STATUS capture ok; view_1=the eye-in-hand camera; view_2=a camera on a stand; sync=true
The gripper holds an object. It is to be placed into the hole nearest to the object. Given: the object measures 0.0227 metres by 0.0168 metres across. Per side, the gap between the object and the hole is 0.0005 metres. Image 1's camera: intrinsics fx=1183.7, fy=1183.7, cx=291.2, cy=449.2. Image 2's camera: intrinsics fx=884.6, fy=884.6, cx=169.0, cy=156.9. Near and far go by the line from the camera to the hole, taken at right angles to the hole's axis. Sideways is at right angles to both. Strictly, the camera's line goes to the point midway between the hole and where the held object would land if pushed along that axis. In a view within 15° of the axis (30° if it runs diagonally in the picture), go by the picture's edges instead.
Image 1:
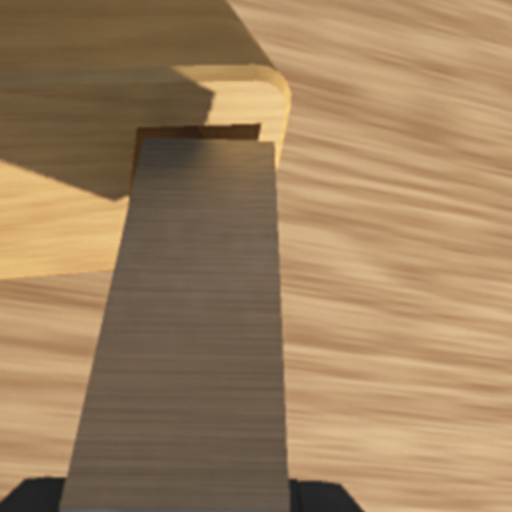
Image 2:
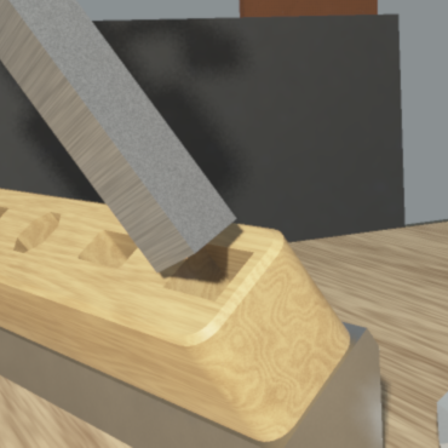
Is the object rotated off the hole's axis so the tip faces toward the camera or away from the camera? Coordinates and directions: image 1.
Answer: away

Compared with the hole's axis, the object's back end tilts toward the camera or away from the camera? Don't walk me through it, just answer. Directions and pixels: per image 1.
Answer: toward

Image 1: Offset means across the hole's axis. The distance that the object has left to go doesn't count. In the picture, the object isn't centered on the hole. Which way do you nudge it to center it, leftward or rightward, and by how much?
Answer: Leftward, 0.8 mm

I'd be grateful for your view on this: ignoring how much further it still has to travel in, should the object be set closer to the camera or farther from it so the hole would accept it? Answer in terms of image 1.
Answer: farther

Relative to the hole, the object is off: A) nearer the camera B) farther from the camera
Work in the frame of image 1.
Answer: A

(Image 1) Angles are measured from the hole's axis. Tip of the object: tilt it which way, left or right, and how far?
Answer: 12.6° to the left

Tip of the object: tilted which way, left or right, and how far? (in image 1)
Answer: 12.6° to the right

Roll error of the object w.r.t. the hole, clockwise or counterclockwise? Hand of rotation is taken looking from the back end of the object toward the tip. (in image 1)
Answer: counterclockwise

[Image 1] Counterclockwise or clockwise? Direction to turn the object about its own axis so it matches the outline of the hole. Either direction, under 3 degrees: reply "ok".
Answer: clockwise
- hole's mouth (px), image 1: [194, 168]
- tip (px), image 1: [209, 185]
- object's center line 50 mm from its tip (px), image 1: [198, 317]
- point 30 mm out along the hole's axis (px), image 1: [252, 268]
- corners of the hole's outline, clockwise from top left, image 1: [136, 127], [262, 122], [246, 205], [127, 213]
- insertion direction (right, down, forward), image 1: [-0.37, -0.70, 0.61]
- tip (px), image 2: [195, 246]
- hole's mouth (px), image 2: [207, 270]
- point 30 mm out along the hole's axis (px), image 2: [148, 191]
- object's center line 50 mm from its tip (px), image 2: [87, 98]
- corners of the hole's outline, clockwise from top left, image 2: [200, 242], [254, 252], [215, 301], [162, 287]
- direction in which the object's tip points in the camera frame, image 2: [0.59, 0.81, -0.01]
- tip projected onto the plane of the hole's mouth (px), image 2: [210, 266]
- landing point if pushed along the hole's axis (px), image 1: [195, 161]
